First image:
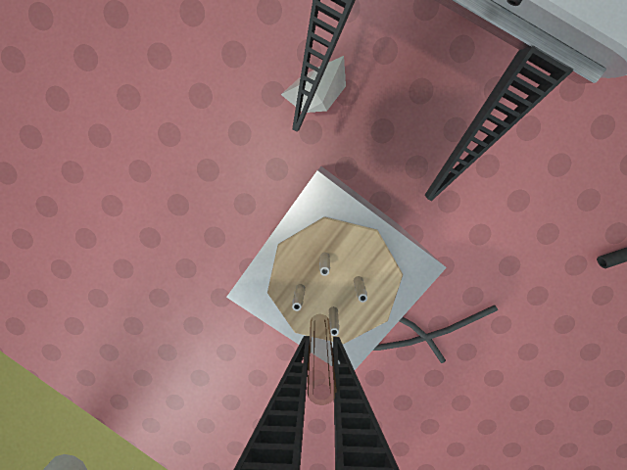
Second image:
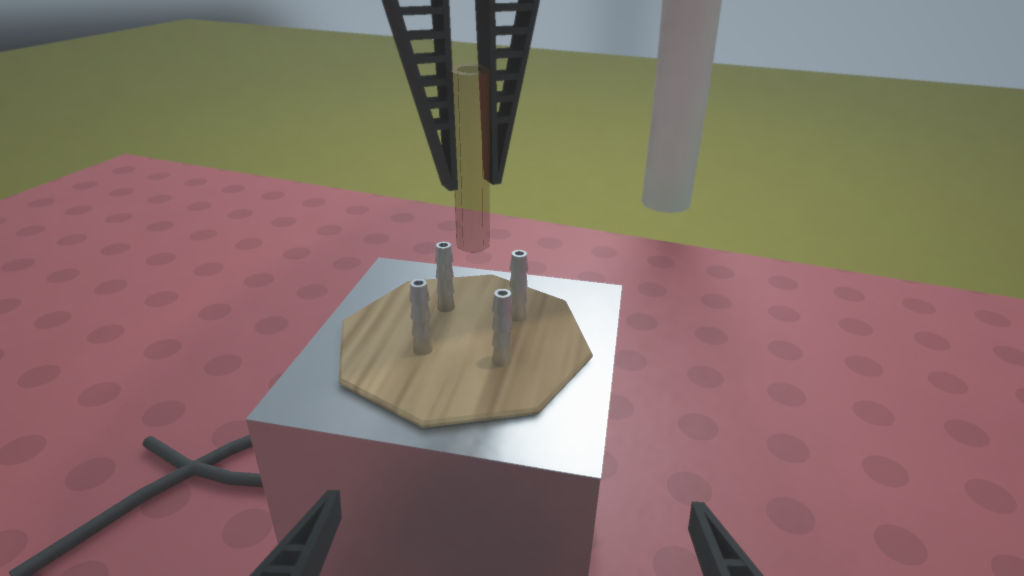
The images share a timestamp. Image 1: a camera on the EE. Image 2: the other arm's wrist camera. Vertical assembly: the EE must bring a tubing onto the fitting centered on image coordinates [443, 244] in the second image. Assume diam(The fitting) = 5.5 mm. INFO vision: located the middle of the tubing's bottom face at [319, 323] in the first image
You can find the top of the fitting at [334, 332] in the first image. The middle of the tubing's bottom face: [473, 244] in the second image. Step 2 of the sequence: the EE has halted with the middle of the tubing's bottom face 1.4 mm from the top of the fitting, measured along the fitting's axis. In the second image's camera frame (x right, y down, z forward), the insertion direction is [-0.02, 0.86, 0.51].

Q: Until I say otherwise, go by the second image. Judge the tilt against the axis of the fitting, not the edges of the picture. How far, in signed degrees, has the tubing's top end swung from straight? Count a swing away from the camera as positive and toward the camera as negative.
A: -5°
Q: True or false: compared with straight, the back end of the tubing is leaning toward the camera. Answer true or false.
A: true
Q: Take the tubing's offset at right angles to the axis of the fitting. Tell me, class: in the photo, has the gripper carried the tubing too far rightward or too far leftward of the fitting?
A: It has carried it too far rightward.
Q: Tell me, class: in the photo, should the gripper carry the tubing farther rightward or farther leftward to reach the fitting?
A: It should carry it farther leftward.
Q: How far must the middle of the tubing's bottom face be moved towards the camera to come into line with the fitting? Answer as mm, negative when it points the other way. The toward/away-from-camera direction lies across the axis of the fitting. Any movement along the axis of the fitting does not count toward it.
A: -3
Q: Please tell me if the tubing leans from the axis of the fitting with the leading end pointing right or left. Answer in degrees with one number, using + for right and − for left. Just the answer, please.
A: 0
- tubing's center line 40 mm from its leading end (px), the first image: [321, 373]
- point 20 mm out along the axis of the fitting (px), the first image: [335, 357]
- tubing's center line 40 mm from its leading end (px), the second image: [470, 108]
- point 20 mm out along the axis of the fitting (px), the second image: [440, 180]
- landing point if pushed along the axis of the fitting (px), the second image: [473, 248]
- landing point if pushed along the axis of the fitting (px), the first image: [319, 321]
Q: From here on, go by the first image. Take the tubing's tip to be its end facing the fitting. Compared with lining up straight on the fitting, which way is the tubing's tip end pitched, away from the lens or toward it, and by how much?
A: Away from the lens, 4°
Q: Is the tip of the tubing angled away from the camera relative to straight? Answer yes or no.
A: yes
